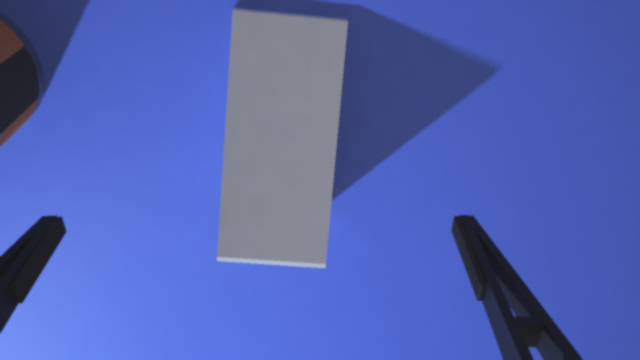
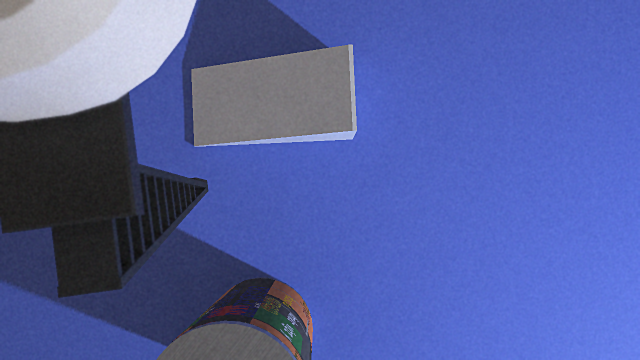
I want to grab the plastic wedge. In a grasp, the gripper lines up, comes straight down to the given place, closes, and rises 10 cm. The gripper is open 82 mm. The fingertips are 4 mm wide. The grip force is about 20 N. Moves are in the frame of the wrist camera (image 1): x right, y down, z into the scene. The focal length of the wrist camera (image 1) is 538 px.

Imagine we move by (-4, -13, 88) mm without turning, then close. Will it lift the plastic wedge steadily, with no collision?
Yes.

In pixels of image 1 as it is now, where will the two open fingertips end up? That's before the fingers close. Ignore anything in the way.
(164, 170) and (384, 170)

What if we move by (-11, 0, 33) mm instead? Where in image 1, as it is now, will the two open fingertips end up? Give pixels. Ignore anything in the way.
(79, 215) and (381, 215)

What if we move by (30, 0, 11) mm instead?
(218, 219) and (570, 219)

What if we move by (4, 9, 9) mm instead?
(102, 258) and (460, 257)

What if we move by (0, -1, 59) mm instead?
(152, 204) and (407, 204)

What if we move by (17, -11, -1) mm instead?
(145, 169) and (536, 169)

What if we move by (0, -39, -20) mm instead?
(9, 4) and (480, 8)
